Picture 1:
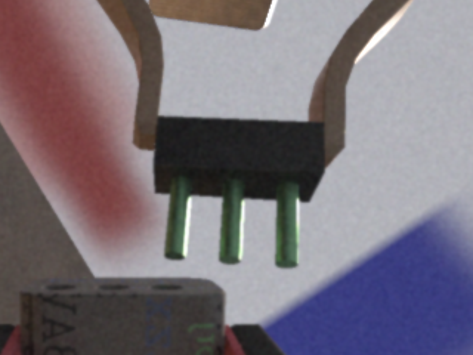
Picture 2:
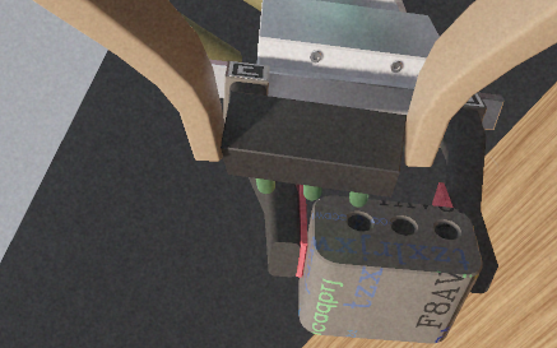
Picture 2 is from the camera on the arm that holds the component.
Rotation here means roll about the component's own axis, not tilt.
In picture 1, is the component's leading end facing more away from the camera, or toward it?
toward
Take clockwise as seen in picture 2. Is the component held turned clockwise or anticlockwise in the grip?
clockwise
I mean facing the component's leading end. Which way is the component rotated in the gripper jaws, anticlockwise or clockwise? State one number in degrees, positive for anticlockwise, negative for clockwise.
7
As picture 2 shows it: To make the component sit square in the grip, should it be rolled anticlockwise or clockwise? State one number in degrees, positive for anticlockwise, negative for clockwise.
7
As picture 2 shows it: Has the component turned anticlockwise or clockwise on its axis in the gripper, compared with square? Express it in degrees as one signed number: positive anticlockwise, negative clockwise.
-7
